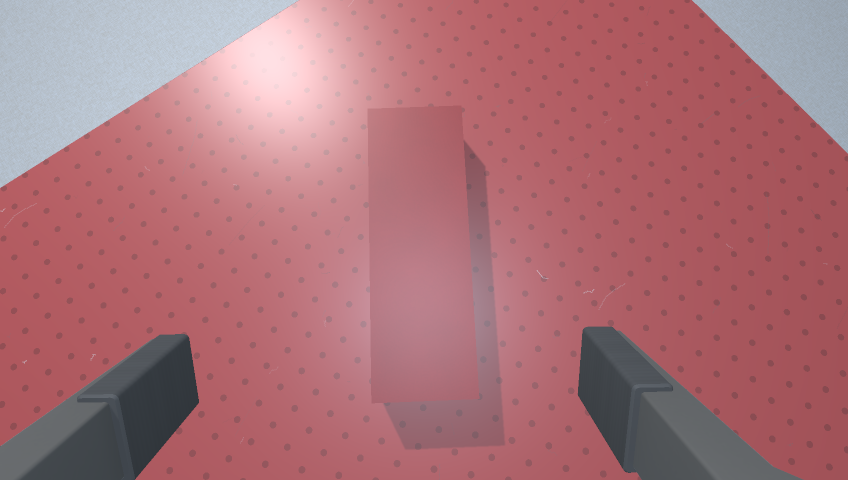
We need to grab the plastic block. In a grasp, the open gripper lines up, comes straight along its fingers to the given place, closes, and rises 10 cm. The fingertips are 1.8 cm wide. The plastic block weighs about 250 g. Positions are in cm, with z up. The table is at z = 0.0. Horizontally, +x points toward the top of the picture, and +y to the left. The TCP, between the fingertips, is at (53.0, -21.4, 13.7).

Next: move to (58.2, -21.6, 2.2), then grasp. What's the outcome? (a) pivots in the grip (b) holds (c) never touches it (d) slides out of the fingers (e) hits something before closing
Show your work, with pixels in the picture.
Open fingertips: (315, 253) and (503, 250)
Their height above the table: 2.2 cm
Way in: clear.
The fingers overlap it by 1.6 cm from their tips.
Width at the pads: 5.3 cm
Once gripped, the pads press on it head-on.
Weight: about 250 g
Center of mass: (419, 249)
The pads can hold that.
Answer: b

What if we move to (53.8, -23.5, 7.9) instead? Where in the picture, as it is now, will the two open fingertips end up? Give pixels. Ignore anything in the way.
(321, 335) and (578, 330)

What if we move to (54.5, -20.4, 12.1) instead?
(194, 314) and (527, 308)

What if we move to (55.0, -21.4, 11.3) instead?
(238, 299) and (550, 294)

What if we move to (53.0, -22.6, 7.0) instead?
(303, 355) and (550, 350)

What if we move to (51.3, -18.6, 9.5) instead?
(172, 409) and (464, 403)

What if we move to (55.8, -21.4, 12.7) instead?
(221, 271) and (561, 265)
